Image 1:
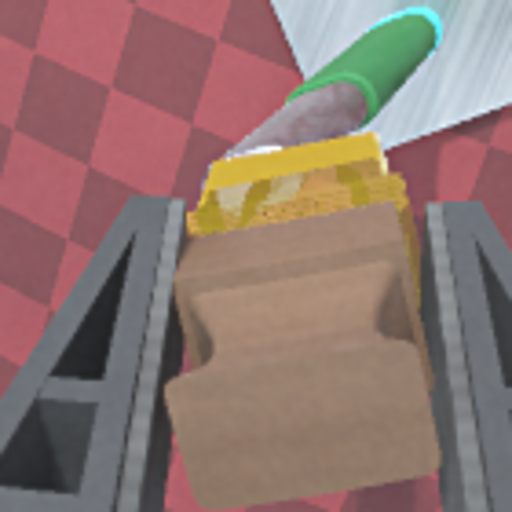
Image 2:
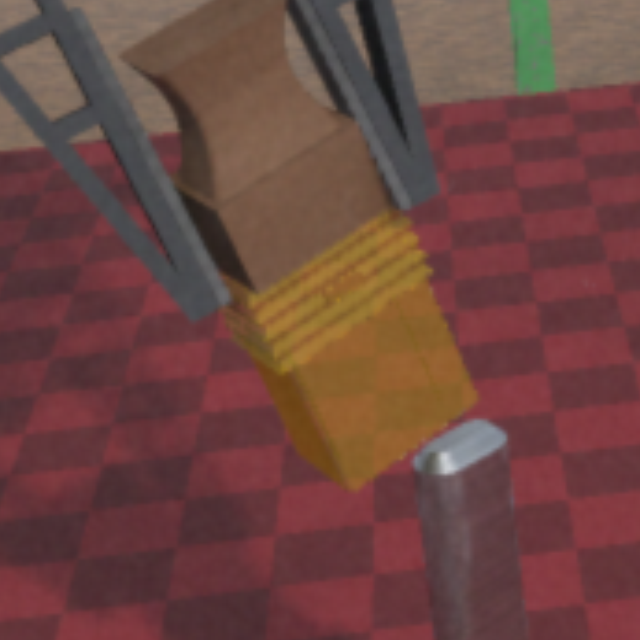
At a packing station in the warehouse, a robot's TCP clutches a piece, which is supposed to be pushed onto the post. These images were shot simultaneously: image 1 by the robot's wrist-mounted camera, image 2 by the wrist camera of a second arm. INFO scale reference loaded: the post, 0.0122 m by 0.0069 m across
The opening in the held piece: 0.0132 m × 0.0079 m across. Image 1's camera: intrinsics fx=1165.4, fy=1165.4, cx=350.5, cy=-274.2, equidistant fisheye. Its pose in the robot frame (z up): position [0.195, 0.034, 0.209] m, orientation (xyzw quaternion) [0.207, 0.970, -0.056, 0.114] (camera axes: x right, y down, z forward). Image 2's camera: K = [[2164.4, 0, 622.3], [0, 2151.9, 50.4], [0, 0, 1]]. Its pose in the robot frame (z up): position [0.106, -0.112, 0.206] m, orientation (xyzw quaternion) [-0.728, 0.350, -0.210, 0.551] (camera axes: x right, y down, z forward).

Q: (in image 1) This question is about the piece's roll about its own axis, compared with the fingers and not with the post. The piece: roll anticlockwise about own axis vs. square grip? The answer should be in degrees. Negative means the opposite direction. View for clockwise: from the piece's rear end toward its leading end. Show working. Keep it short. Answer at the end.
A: Across its leading end, its midline runs from (222, 216) to (389, 185)
Square in the fingers, that would run from (220, 199) to (391, 202)
So it's rolled about 12° anticlockwise
Answer: 12

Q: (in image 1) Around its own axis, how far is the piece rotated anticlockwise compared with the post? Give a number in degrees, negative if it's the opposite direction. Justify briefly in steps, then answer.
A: Across its leading end, its midline runs from (222, 216) to (389, 185)
Matched to the post, that would run from (228, 232) to (384, 169)
So it's rolled about 12° clockwise
Answer: -12

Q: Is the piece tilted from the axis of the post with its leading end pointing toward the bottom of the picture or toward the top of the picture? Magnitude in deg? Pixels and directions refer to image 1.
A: Down, 3°

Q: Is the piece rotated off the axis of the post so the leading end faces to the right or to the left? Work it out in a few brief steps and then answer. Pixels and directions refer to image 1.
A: Leading end at (306, 201)
50 mm back along its center line: (304, 408)
If it were straight, that would be at (98, 424)
The difference has a component of 199.9 px to the right
At about 14.38 px/mm, that's 199.9 / 14.38 = 13.9 mm
Its rear end leans asin(13.9 / 50) = 16° that way, so its leading end points to the left
Answer: Left

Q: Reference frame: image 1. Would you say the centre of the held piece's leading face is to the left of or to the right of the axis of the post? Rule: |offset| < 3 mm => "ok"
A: Right

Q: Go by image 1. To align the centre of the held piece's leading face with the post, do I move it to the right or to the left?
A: Left
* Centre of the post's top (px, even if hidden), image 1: (245, 186)
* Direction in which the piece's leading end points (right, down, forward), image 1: [-0.03, 0.12, 0.99]
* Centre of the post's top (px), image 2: (458, 436)
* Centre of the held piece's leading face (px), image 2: (389, 427)
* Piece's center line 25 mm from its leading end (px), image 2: (306, 249)
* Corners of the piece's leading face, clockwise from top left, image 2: (296, 454), (424, 364), (482, 400), (352, 495)
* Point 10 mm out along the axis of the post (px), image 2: (449, 356)
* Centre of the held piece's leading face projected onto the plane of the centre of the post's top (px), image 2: (392, 455)
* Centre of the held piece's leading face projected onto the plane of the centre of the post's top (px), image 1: (315, 191)
